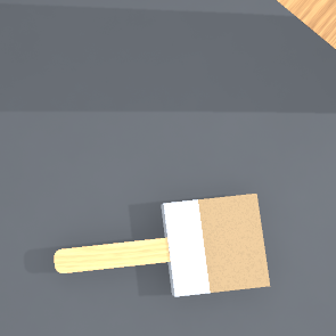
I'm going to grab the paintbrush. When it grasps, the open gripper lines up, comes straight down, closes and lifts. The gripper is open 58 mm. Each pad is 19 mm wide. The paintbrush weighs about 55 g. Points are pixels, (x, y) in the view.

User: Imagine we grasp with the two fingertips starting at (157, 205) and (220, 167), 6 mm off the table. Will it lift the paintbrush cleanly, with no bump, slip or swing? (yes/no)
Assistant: no
